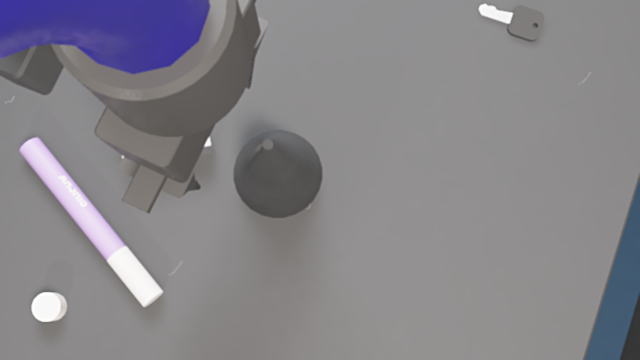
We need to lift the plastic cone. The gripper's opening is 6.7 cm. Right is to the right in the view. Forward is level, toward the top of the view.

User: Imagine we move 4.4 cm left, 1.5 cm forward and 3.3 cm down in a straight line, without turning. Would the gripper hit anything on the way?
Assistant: No
